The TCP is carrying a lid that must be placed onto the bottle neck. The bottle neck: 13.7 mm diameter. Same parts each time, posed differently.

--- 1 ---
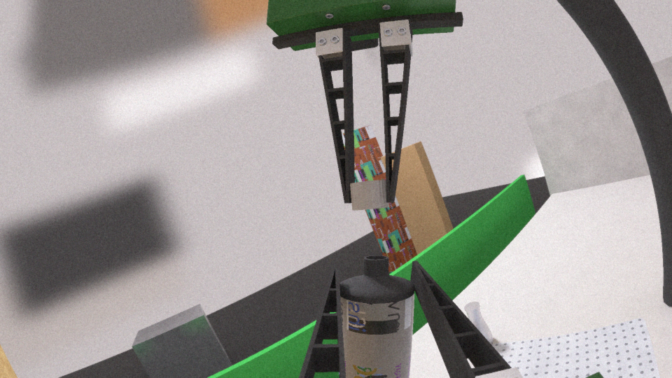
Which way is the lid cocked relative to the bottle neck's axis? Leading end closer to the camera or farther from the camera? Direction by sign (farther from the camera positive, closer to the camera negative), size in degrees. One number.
-1
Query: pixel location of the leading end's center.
(370, 208)
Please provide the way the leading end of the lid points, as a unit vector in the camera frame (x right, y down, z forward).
[0.09, 0.99, -0.05]
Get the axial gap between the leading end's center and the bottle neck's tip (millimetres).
27

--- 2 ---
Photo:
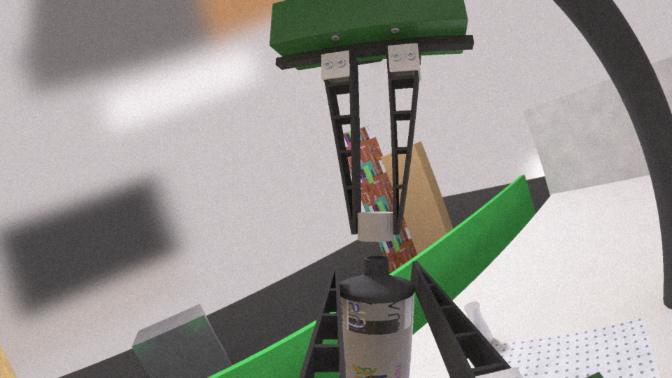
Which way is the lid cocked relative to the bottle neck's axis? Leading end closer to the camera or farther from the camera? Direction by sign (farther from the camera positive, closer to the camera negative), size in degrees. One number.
0
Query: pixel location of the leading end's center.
(376, 239)
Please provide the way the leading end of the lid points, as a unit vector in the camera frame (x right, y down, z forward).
[0.01, 1.00, -0.03]
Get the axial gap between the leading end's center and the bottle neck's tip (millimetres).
10

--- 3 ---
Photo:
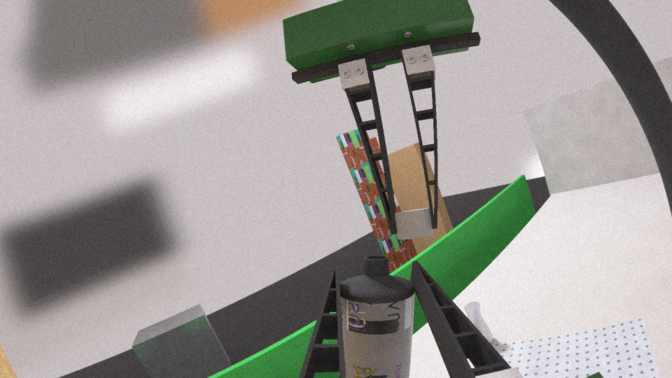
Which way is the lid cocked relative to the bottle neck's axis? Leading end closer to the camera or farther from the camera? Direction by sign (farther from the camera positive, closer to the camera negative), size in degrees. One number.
-1
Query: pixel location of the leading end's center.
(415, 236)
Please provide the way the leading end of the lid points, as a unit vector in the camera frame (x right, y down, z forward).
[0.14, 0.99, -0.08]
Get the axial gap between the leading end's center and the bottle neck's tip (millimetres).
11

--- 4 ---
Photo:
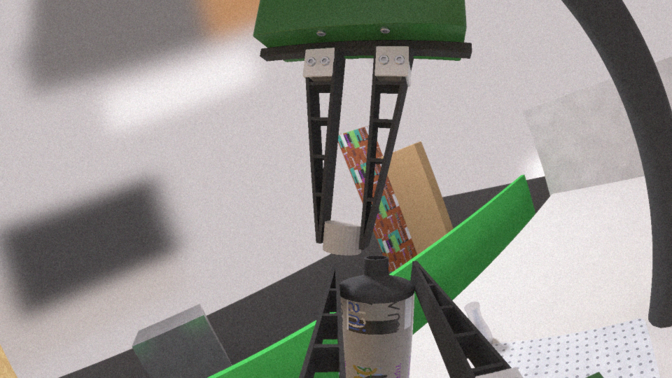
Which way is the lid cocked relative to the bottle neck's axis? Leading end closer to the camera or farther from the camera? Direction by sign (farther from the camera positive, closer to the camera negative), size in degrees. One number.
+3
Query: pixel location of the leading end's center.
(341, 250)
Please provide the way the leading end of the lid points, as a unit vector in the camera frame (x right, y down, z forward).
[-0.09, 1.00, 0.02]
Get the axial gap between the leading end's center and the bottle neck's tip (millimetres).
5

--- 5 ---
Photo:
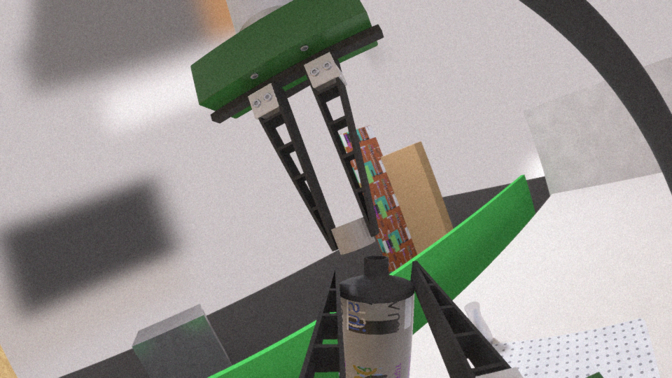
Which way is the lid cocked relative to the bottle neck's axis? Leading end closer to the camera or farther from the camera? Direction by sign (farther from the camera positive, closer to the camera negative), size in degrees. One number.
-3
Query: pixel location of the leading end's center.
(358, 247)
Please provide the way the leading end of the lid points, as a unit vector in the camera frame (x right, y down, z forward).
[0.36, 0.93, -0.12]
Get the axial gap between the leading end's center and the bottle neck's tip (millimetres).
6
